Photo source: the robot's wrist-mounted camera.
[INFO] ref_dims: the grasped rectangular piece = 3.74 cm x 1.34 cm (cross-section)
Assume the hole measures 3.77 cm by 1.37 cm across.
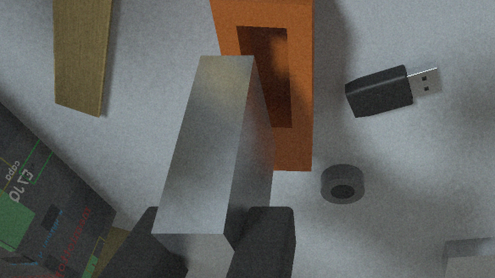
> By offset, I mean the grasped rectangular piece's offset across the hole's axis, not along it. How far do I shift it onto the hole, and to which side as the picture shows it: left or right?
5.7 mm to the right
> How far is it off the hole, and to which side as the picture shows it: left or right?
5.7 mm to the left
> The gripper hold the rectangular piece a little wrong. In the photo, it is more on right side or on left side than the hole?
Left side
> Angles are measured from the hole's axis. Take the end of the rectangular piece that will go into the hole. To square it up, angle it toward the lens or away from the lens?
Away from the lens
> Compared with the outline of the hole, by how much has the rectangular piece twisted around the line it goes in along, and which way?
Anticlockwise, 4°.
